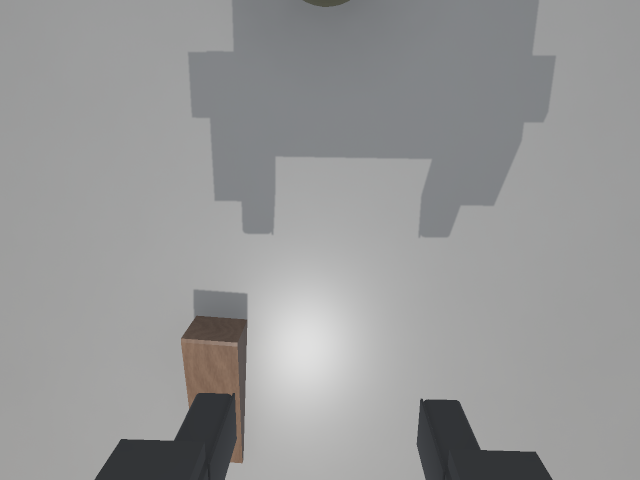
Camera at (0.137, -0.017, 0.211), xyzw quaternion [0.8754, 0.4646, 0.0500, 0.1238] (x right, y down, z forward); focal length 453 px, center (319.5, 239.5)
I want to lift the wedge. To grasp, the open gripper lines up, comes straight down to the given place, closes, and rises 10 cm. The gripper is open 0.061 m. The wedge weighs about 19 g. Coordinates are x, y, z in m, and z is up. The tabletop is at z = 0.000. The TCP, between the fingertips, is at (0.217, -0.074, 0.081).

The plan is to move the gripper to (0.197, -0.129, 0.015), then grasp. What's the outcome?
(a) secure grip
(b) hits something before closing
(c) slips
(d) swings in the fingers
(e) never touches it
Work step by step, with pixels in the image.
Open fingertips: (148, 354) and (272, 357)
Their height above the table: 0.015 m
Way in: clear.
The fingers overlap it by 0.009 m from their tips.
Width at the pads: 0.025 m
Once gripped, the pads press on it head-on.
Weight: about 19 g
Center of mass: (217, 381), 0.019 m horizontally from the middle of where it's gripped
The pads can hold that.
Answer: a
